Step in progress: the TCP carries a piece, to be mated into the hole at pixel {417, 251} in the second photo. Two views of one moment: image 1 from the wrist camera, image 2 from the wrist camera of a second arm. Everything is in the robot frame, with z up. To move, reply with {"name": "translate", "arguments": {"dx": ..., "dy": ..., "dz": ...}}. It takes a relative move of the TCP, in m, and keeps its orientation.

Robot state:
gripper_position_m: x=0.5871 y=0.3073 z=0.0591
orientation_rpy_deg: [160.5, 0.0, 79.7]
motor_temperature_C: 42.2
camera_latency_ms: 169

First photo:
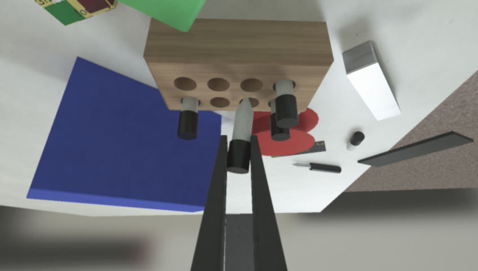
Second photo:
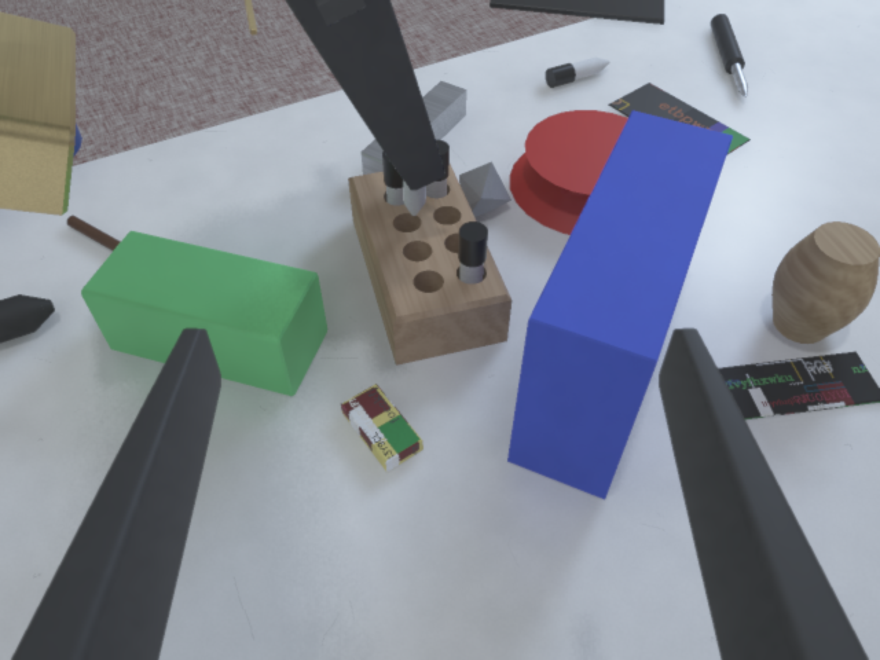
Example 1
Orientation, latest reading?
[160.5, 0.0, 79.7]

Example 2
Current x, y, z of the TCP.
x=0.5871 y=0.3073 z=0.0591

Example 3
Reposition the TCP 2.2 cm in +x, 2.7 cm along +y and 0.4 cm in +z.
{"name": "translate", "arguments": {"dx": 0.0220, "dy": 0.0270, "dz": 0.0040}}
